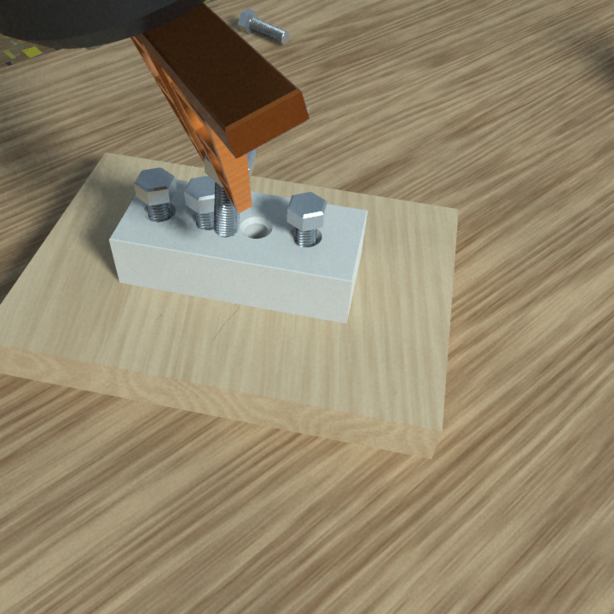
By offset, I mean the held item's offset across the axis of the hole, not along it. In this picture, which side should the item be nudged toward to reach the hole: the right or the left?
It should be nudged toward the right.

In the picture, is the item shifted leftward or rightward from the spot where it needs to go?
It's shifted leftward.

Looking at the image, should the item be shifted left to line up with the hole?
No

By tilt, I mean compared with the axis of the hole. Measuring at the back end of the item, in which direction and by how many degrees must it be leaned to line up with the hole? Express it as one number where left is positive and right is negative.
+5°

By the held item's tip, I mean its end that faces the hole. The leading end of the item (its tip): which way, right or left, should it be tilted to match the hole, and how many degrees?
Right, 5°

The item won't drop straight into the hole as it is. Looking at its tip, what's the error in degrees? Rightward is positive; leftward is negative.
-5°

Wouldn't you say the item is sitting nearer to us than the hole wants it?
Yes

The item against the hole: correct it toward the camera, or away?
away

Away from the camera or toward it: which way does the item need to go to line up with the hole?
away

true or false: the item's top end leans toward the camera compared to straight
true

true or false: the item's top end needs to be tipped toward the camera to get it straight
false

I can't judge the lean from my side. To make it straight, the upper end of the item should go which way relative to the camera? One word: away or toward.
away
